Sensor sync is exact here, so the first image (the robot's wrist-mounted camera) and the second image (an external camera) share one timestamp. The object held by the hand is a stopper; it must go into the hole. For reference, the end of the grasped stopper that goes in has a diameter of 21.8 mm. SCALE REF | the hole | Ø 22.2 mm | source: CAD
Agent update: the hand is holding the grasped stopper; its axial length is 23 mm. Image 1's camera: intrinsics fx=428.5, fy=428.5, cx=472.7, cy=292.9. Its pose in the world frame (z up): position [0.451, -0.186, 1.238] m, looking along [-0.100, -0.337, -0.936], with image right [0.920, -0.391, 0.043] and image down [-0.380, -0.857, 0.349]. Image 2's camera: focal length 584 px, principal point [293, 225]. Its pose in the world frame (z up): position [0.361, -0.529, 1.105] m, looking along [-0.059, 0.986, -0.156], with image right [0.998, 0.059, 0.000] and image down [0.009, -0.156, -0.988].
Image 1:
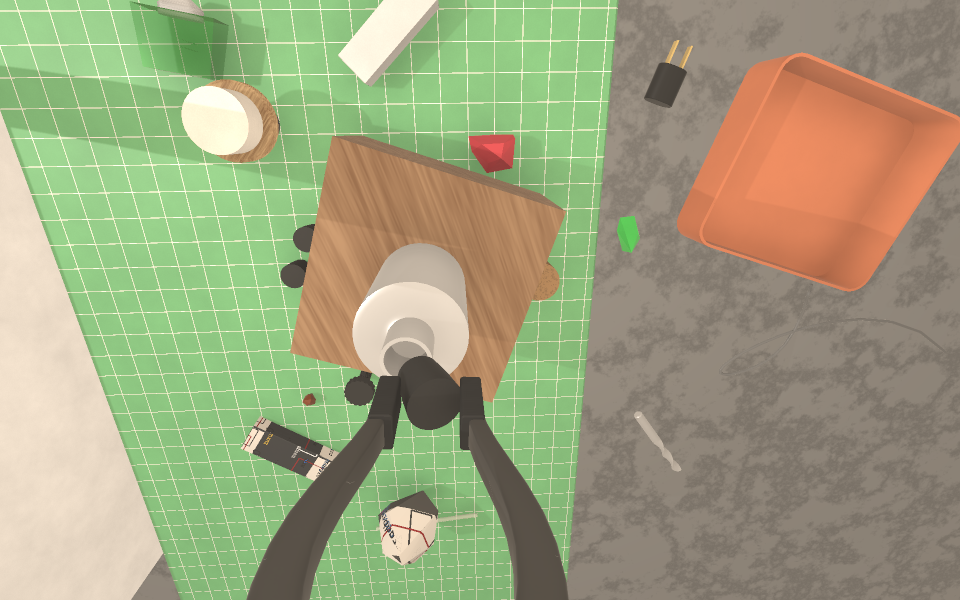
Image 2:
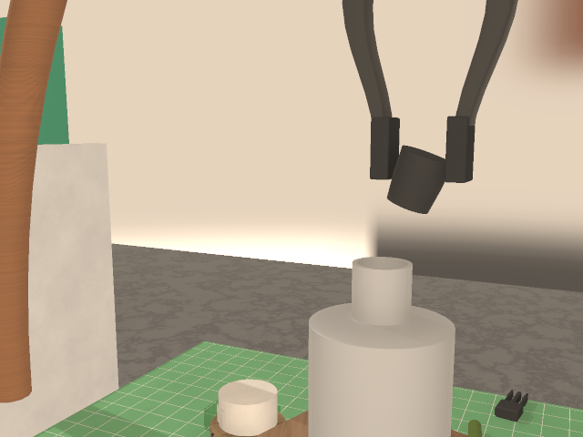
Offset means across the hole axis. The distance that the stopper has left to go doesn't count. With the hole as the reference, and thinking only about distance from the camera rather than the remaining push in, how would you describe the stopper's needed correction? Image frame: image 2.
Closer to the camera

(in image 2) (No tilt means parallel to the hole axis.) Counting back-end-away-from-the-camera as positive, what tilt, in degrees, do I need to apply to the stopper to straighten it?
6.0 degrees

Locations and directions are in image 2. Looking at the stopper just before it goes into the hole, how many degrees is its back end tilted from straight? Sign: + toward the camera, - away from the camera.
+6.0°

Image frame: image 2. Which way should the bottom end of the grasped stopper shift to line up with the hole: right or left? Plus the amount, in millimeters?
left, 10.3 mm

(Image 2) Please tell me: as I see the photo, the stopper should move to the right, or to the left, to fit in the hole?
To the left
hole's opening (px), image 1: [406, 361]
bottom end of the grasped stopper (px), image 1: [418, 375]
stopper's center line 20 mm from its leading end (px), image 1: [432, 399]
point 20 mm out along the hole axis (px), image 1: [401, 382]
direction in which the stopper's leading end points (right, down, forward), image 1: [-0.39, -0.32, 0.86]
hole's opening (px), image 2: [382, 262]
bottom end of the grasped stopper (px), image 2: [407, 204]
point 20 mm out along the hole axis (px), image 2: [383, 218]
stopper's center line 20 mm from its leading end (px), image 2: [424, 162]
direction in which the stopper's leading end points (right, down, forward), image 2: [-0.31, 0.90, 0.30]
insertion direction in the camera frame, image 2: [0.00, 0.99, 0.16]
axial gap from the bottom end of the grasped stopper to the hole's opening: 25.6 mm
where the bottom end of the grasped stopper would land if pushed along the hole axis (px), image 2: [405, 261]
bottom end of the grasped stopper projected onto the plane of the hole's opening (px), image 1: [422, 348]

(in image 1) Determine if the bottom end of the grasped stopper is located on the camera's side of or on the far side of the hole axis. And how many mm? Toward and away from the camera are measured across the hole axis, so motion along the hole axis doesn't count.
camera's side, 8.7 mm

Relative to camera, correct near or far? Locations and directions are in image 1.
Far
